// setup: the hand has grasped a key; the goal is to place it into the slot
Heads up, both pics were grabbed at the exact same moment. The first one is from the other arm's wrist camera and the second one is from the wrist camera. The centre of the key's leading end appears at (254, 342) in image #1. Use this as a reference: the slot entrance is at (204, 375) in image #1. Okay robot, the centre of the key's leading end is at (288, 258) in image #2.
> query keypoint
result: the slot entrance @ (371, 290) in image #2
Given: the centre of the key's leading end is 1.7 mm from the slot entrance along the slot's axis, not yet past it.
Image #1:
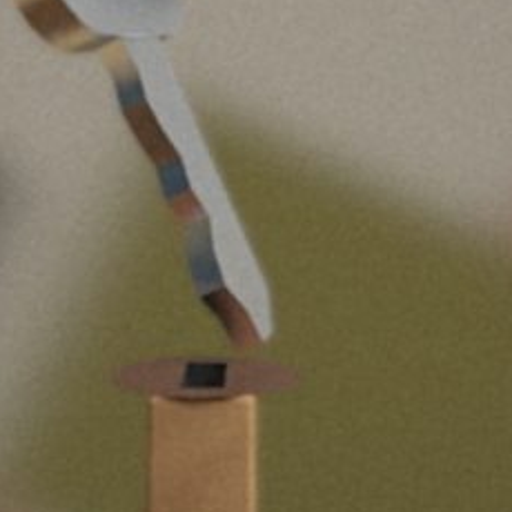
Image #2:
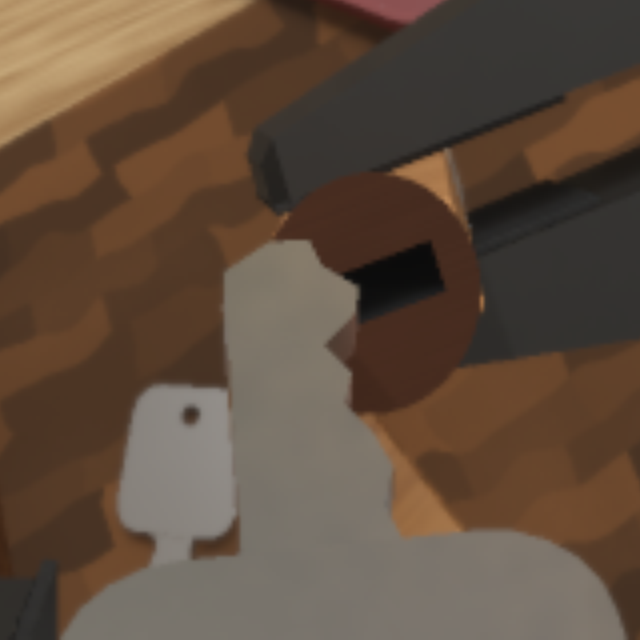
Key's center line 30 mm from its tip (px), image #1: (116, 17)
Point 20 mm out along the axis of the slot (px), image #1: (206, 118)
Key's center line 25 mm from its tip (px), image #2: (324, 541)
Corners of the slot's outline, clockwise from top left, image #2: (295, 290), (430, 239), (446, 290), (311, 342)
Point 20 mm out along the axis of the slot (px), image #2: (363, 365)
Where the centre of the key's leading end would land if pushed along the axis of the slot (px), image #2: (289, 254)
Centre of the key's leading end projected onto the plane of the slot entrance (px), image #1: (254, 363)

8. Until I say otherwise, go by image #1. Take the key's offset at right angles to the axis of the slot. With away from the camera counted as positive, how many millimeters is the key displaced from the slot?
4 mm

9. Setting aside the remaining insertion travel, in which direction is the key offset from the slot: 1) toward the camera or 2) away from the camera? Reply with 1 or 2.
2

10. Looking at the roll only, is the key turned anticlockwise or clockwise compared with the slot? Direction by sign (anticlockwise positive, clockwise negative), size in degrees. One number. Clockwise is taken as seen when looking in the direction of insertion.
-18

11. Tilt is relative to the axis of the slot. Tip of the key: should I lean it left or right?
Left.

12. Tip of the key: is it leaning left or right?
Right.

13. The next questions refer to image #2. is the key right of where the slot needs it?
no
